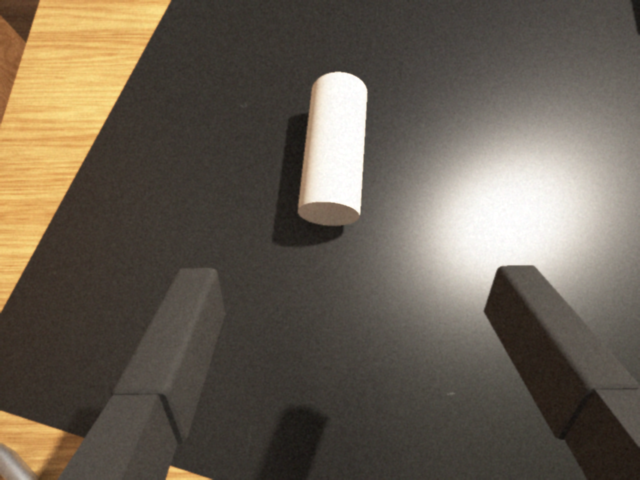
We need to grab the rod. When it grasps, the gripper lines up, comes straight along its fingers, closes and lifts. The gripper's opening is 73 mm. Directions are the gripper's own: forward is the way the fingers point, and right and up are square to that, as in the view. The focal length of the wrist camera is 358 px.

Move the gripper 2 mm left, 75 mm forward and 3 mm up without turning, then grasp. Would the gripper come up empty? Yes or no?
Yes

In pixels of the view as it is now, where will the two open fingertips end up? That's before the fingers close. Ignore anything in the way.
[254, 178] and [417, 177]

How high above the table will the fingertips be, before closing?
37 mm
